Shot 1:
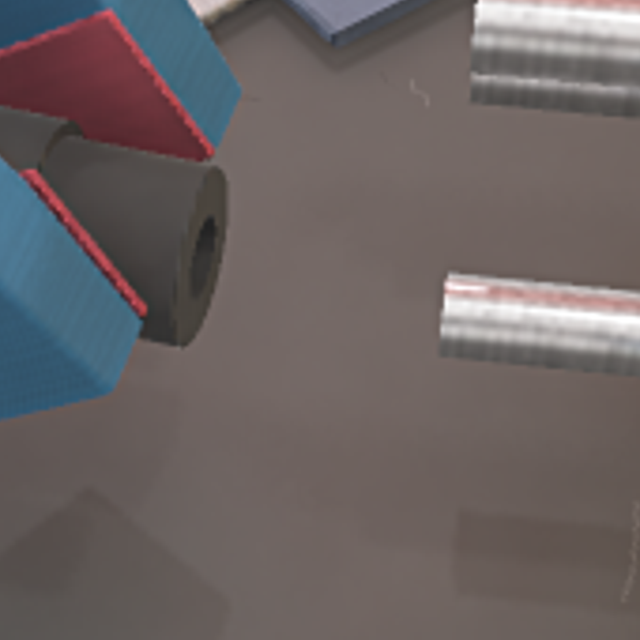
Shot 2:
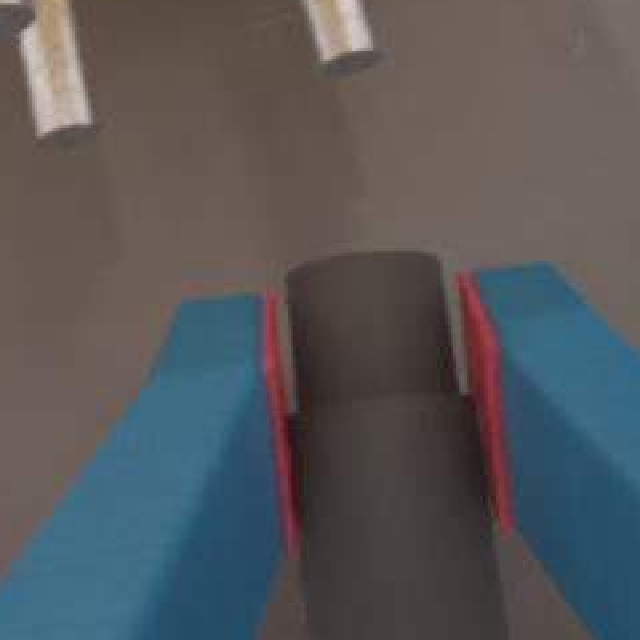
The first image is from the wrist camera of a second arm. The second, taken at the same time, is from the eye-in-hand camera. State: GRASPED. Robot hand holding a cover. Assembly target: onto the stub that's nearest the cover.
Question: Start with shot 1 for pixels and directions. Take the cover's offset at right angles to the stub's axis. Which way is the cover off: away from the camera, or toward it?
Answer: away
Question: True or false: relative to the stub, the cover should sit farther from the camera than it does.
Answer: False
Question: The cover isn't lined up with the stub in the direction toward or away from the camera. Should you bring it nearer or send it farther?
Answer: Nearer
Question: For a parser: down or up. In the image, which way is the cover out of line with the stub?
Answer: up
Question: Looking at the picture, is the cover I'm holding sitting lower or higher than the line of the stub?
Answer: higher
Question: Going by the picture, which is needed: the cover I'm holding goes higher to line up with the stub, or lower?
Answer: lower
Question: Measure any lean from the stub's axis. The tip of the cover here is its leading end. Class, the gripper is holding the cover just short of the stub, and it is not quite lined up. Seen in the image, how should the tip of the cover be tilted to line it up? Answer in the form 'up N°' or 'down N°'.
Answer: up 6°
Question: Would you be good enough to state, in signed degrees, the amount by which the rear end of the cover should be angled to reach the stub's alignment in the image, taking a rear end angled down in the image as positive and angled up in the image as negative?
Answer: +6°
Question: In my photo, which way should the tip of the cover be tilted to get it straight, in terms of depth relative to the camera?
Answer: Away from the camera
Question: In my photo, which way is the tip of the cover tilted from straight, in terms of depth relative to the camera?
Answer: Toward the camera
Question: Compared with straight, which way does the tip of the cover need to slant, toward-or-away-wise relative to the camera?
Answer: Away from the camera
